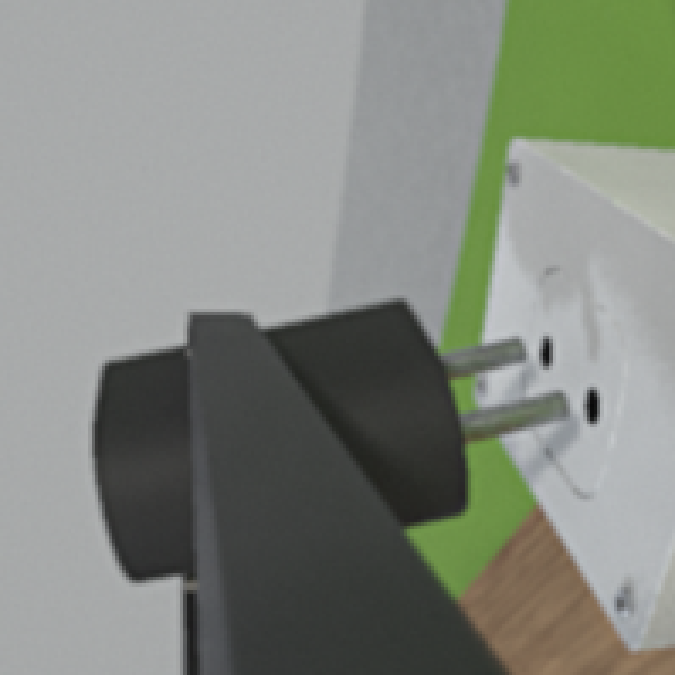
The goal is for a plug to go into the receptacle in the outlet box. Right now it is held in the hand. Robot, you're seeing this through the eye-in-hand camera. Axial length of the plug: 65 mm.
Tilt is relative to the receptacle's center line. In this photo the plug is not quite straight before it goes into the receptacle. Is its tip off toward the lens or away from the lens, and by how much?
Toward the lens, 7°
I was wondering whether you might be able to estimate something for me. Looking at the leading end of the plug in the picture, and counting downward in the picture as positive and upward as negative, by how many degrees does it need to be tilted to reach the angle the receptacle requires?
+13°
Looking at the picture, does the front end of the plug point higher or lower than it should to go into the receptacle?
higher
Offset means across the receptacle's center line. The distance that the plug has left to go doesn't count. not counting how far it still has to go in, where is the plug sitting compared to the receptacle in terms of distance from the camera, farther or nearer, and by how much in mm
nearer, 2.3 mm
